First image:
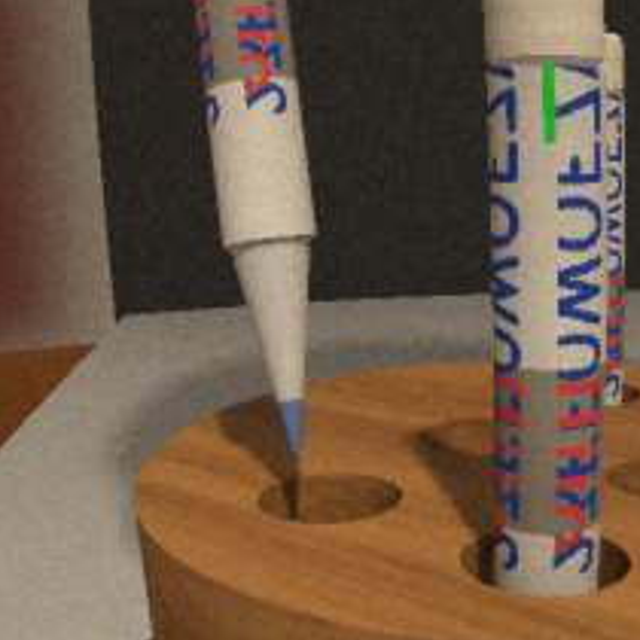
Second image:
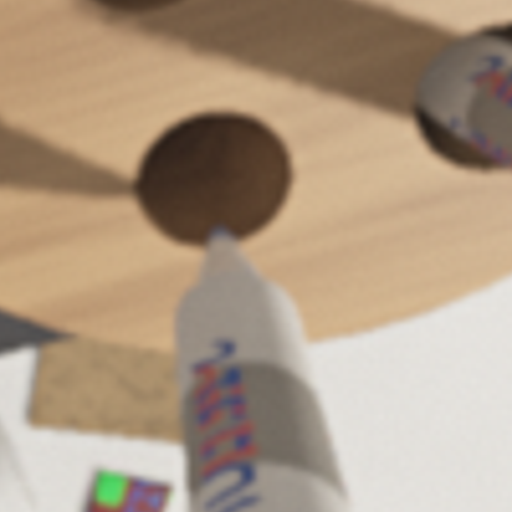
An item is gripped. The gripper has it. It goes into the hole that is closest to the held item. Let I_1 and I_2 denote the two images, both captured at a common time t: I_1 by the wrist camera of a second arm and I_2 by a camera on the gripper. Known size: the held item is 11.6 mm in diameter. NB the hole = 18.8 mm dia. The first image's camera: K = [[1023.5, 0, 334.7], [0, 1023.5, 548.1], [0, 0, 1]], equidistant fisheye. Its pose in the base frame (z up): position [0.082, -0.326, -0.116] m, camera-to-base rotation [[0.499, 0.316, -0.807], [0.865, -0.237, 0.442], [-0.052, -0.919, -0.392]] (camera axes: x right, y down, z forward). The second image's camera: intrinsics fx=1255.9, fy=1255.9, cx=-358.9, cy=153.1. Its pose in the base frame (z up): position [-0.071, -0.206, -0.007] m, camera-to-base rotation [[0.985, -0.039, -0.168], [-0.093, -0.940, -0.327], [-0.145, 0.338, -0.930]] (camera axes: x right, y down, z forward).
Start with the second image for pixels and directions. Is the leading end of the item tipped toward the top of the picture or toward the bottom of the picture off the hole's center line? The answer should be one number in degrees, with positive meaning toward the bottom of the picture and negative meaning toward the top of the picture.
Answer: 0.9
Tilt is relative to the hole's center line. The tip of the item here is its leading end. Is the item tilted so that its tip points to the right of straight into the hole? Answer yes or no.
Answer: yes
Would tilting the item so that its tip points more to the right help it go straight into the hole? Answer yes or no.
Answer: no
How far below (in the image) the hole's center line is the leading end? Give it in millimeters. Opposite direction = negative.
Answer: 4.0
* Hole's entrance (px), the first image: [329, 497]
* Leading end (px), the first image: [296, 451]
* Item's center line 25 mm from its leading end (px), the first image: [271, 254]
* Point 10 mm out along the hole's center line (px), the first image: [325, 422]
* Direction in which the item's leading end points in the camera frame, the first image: [0.12, 0.97, 0.20]
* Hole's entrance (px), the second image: [213, 180]
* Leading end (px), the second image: [219, 231]
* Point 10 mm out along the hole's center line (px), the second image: [236, 211]
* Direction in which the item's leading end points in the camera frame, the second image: [0.35, -0.31, 0.89]
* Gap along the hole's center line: 6.7 mm
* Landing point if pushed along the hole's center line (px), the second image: [204, 210]
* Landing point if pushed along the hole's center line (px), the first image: [299, 501]
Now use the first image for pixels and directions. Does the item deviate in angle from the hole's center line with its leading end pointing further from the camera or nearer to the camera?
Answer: Nearer
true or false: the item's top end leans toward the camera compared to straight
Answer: false
